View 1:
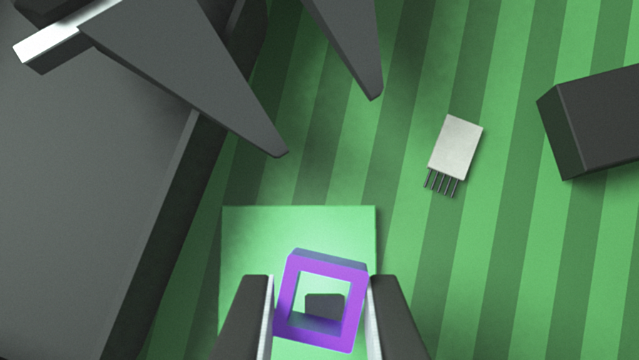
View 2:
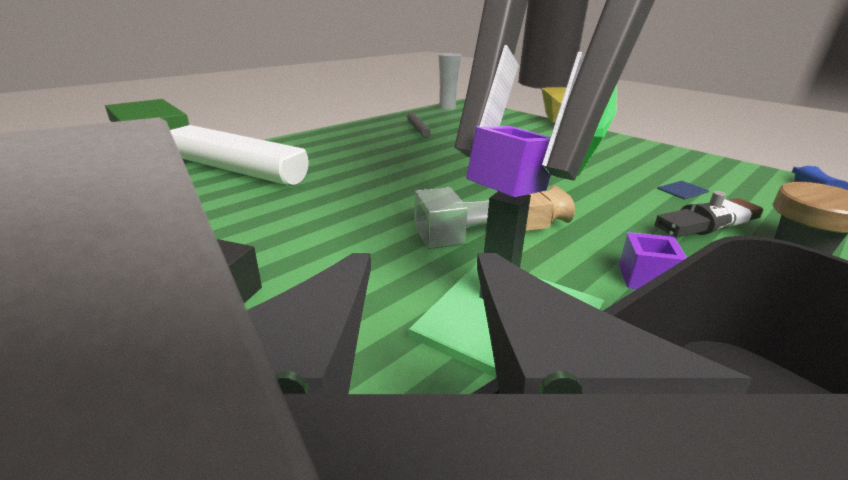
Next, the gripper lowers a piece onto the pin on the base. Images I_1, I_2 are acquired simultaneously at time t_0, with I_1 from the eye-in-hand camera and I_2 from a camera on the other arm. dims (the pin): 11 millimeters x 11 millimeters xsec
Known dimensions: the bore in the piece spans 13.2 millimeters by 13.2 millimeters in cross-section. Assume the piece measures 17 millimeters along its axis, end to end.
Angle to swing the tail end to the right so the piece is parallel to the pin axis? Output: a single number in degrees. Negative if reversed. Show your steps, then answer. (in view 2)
Leading end at [506, 184]
10 mm back along its center line: [513, 155]
If it were straight, that would be at [509, 155]
The difference has a component of 3.3 px to the right
At about 3.16 px/mm, that's 3.3 / 3.16 = 1.0 mm
Its tail end leans asin(1.0 / 10) = 6° that way, so its leading end points to the left
Answer: -6
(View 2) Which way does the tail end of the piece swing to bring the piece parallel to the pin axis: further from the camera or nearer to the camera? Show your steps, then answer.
If it were straight, the piece would be seen about 68° from end-on
It's seen about 76° from end-on
Its tail end leans 76 - 68 = 8° further from the camera, so its leading end points nearer to the camera
Answer: nearer
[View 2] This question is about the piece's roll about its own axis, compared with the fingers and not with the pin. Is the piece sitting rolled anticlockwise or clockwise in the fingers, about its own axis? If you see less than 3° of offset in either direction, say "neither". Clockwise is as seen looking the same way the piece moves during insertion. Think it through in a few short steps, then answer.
Across its leading end, its midline runs from [482, 176] to [531, 194]
Square in the fingers, that would run from [479, 176] to [534, 193]
So it's rolled about 13° clockwise
Answer: clockwise
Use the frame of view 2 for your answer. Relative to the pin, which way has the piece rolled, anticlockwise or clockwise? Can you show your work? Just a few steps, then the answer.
Across its leading end, its midline runs from [482, 176] to [531, 194]
Matched to the pin, that would run from [479, 176] to [534, 193]
So it's rolled about 13° clockwise
Answer: clockwise
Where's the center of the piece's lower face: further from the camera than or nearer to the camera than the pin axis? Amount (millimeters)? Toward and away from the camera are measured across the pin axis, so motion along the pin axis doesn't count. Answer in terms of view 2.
nearer, 6.6 mm
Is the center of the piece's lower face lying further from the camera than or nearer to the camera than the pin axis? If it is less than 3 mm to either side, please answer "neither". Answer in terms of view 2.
nearer
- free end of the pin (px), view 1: [324, 316]
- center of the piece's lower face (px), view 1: [322, 291]
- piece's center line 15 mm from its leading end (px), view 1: [319, 302]
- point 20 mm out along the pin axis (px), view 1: [325, 320]
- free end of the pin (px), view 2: [510, 196]
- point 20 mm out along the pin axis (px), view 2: [517, 140]
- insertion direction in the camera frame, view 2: [-0.02, 0.87, 0.49]
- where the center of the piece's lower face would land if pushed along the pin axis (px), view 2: [504, 203]
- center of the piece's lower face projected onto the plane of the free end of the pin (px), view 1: [322, 291]
